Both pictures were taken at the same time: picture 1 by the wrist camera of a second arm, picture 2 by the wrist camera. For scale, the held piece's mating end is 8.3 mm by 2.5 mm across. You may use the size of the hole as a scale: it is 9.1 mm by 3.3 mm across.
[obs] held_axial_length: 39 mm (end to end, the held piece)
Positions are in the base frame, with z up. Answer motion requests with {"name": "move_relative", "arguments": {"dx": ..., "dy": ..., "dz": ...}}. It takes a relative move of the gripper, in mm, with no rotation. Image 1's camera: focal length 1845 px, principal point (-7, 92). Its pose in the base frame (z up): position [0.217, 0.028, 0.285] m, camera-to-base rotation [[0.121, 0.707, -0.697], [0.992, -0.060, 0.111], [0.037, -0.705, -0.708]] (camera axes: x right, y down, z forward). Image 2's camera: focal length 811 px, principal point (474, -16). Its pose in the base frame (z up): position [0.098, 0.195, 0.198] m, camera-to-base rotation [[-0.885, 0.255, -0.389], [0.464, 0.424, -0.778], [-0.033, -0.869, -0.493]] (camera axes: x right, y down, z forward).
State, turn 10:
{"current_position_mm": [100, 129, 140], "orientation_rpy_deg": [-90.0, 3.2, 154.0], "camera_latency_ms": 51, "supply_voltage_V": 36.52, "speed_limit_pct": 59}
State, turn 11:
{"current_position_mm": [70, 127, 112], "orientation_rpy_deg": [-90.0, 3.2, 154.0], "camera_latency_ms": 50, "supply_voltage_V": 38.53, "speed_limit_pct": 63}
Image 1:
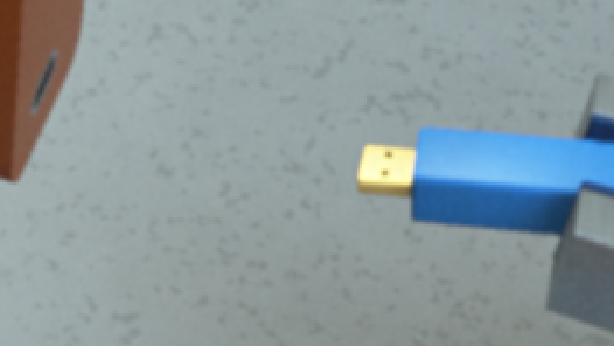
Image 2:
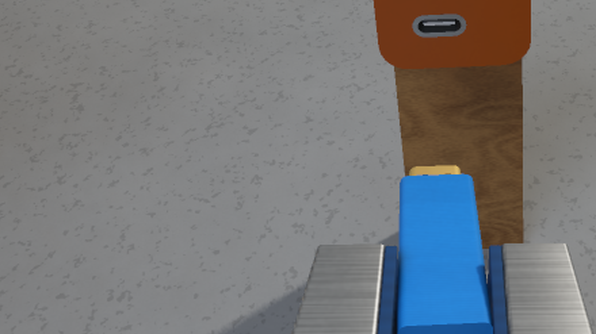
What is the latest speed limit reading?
63%
